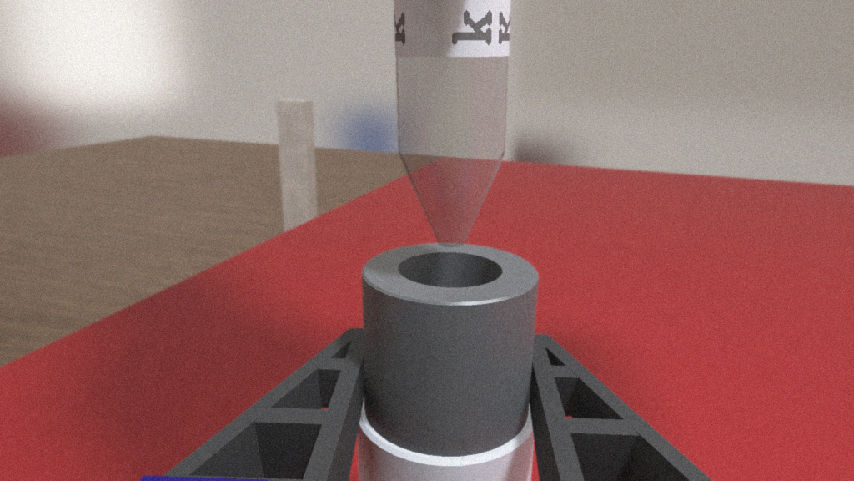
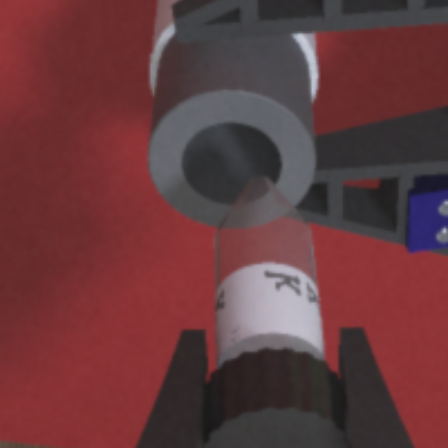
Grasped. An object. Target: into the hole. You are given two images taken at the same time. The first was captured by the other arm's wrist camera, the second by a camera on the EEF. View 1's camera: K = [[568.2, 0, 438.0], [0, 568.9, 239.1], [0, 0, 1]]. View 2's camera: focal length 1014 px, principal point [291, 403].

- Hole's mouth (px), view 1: [450, 268]
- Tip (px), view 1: [451, 243]
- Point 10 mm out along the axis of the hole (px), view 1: [451, 216]
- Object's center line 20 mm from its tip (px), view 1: [451, 127]
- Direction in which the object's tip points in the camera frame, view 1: [0.00, 0.95, 0.32]
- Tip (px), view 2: [259, 184]
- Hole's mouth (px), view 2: [231, 165]
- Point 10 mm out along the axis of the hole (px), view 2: [231, 197]
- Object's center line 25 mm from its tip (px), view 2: [265, 276]
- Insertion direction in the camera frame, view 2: [-0.02, -0.77, 0.64]
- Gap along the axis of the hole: 6.6 mm
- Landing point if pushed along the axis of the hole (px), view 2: [259, 163]
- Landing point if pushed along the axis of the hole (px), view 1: [450, 278]

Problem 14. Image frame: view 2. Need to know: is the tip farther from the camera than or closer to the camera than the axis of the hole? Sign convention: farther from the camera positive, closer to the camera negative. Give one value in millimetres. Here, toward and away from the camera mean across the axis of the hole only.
-0.6

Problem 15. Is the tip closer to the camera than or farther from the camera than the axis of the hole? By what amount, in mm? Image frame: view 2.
0.6 mm closer

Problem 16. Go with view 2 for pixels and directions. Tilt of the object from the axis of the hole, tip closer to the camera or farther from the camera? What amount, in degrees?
1 deg closer

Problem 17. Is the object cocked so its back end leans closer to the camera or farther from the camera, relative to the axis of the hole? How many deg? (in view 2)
1 deg farther

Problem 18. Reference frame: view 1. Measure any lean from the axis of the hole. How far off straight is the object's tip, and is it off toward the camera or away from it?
2°, away from the camera
